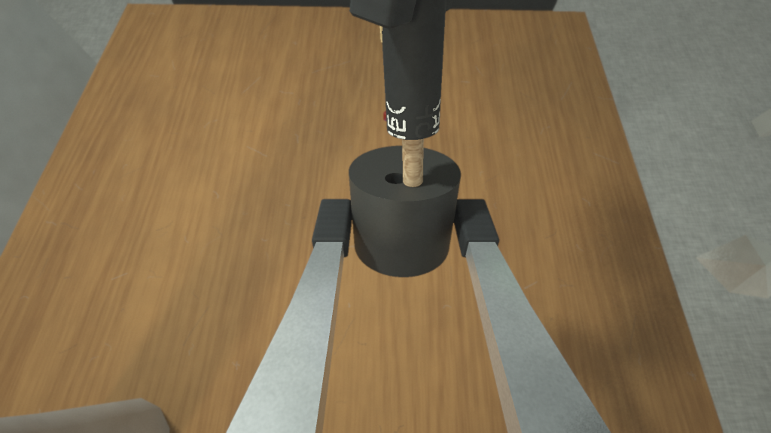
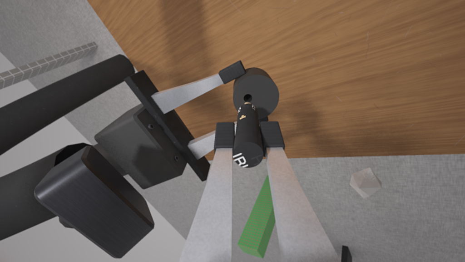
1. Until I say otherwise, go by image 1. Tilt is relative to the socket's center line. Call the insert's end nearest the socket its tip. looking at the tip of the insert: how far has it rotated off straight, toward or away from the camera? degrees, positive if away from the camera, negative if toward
+2.3°
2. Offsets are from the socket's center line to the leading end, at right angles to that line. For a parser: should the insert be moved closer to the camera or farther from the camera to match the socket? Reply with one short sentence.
It should be moved farther from the camera.
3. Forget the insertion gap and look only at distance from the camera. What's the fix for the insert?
Move it away from the camera.
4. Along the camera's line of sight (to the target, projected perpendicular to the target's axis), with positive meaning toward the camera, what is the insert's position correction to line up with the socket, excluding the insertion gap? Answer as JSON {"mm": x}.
{"mm": -2}
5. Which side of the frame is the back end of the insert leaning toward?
Left
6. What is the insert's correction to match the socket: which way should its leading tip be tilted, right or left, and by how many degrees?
Left, 2.9 degrees
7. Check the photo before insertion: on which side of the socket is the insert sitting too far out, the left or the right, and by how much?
The right, 5 mm
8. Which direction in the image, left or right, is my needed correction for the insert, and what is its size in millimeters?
Left, 5 mm
